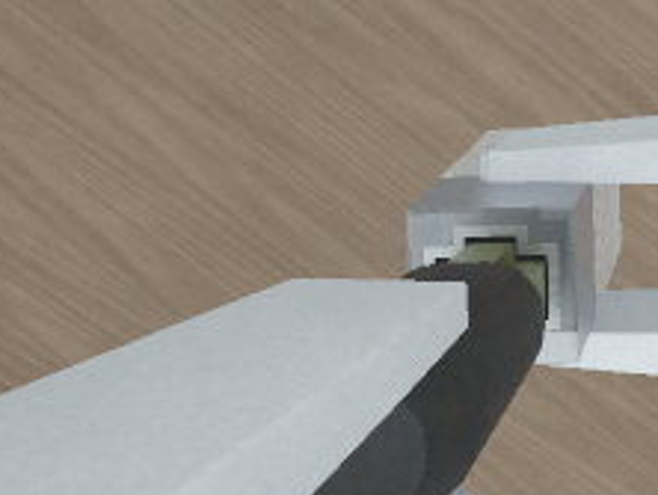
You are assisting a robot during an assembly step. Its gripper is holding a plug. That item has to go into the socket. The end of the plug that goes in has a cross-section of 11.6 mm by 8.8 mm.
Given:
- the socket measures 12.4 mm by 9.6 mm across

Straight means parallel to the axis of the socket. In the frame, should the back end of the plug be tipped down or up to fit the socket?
down
